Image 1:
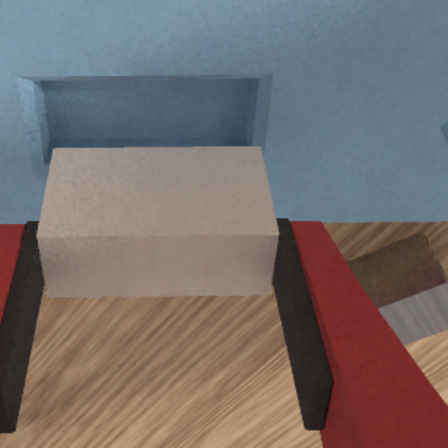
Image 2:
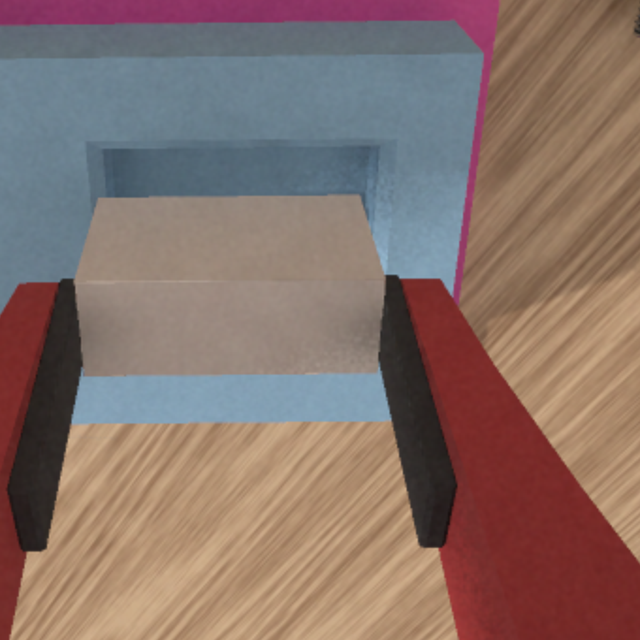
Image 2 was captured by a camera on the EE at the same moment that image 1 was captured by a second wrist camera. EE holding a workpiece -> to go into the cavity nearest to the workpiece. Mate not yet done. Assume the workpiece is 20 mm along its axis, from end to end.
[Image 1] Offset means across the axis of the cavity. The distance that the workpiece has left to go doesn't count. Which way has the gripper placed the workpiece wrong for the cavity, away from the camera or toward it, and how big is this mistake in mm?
Away from the camera, 1.7 mm.
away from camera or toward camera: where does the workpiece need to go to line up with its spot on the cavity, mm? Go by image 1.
toward camera, 1.7 mm
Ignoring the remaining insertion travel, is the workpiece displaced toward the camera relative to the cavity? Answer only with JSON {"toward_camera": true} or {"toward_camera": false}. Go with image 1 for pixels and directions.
{"toward_camera": false}
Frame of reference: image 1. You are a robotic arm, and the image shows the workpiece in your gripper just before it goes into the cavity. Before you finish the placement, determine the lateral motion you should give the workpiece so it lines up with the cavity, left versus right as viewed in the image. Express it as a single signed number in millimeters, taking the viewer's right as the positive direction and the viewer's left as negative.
-1.8 mm
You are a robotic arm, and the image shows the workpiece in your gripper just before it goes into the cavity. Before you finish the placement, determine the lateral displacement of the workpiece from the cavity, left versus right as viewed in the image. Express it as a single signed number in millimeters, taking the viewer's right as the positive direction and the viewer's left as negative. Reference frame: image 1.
+1.8 mm
